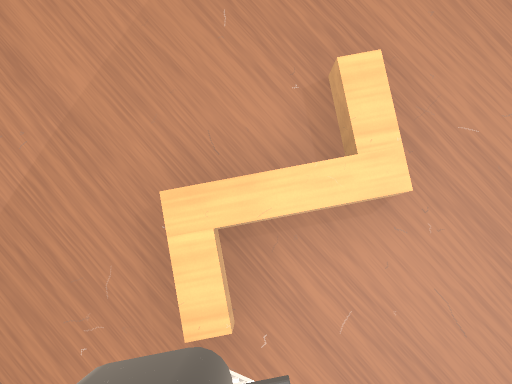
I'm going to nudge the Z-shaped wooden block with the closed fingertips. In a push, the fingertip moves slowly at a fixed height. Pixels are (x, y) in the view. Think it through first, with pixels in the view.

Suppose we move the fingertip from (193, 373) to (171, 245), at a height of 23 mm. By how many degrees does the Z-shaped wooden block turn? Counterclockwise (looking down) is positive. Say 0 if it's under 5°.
Center of mass: (284, 193)
Looking along the push, its line passes 67 mm left of the center of mass.
Pushing on the left turns it clockwise.
Answer: -21
